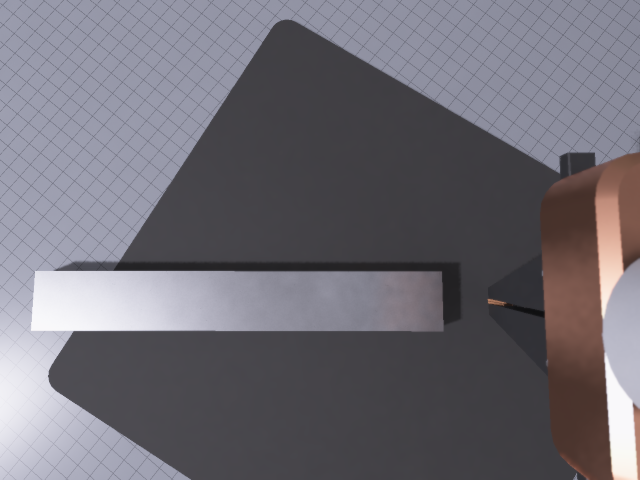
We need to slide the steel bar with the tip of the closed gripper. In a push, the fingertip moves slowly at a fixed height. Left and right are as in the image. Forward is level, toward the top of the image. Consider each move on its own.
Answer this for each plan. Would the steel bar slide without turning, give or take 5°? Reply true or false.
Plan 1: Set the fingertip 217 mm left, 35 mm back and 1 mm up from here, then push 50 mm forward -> false
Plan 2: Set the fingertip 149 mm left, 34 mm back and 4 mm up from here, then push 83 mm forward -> false
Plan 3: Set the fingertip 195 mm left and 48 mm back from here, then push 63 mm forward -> false
